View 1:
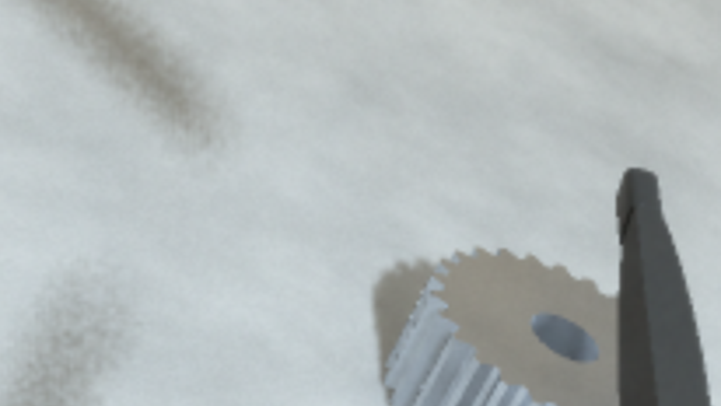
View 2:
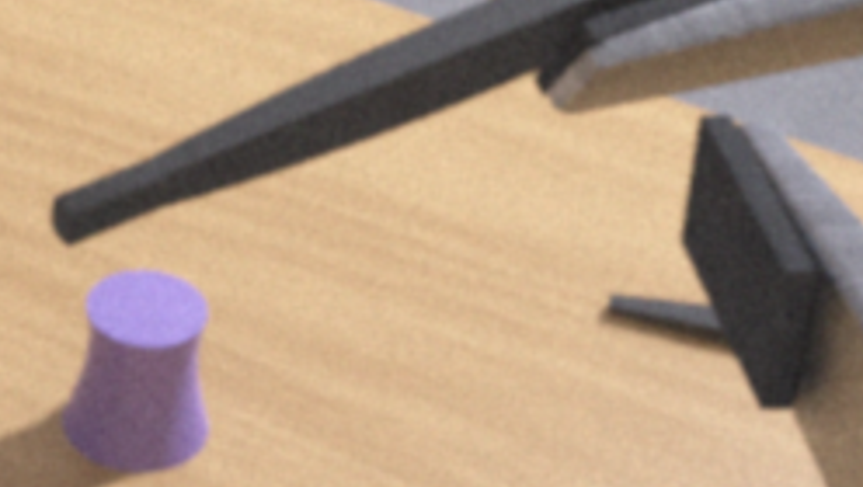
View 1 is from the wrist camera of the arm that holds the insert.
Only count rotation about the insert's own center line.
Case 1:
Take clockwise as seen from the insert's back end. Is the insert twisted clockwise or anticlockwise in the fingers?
clockwise
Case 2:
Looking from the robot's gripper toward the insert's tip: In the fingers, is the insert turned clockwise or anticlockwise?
clockwise
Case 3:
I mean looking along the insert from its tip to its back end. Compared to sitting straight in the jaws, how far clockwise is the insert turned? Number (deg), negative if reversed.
-19
